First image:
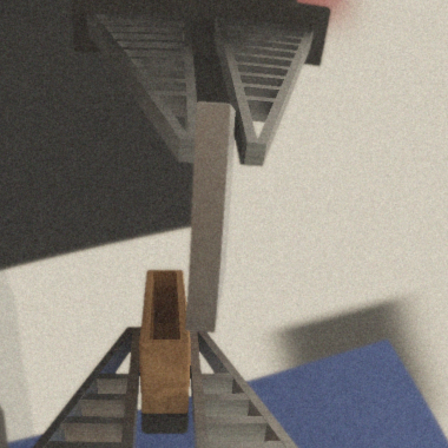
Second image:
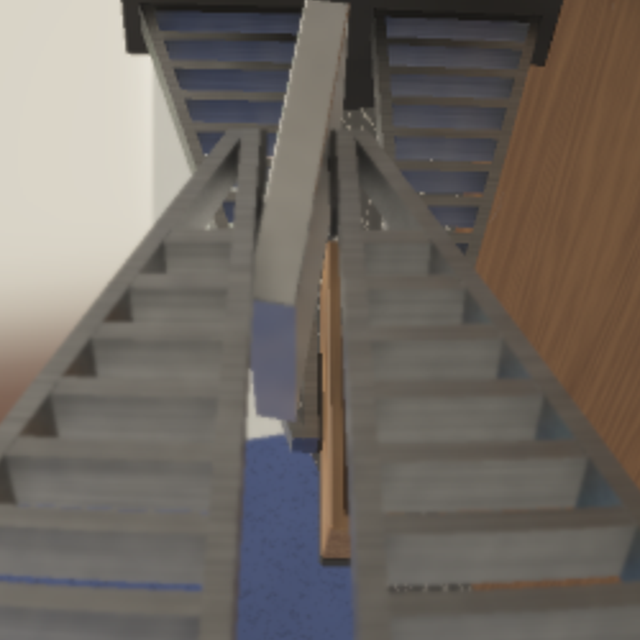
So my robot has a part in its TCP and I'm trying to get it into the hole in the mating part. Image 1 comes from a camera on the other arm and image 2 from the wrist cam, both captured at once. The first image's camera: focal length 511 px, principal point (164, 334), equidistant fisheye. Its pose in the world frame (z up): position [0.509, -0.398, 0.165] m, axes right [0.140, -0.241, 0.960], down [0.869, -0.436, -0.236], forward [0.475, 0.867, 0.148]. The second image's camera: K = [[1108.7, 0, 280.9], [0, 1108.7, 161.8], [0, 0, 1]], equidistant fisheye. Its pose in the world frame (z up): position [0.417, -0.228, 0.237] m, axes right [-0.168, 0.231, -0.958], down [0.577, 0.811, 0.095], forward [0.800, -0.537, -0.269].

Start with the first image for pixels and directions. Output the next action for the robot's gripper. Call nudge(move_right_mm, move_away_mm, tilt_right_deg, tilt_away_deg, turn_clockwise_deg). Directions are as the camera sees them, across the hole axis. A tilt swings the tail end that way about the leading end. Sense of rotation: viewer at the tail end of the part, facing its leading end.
nudge(-10.2, 11.3, -2, -3, -9)
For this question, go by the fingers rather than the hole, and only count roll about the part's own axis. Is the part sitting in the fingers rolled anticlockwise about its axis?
No
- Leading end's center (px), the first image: (208, 295)
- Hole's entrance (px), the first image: (164, 300)
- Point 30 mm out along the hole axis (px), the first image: (164, 178)
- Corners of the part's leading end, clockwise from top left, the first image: (204, 269), (225, 271), (214, 333), (185, 330)
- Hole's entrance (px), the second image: (364, 377)
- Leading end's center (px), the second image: (299, 287)
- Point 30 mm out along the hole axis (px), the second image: (386, 282)
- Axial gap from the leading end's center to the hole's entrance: 5.9 mm
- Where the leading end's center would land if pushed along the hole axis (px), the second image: (298, 305)
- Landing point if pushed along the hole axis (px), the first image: (207, 320)
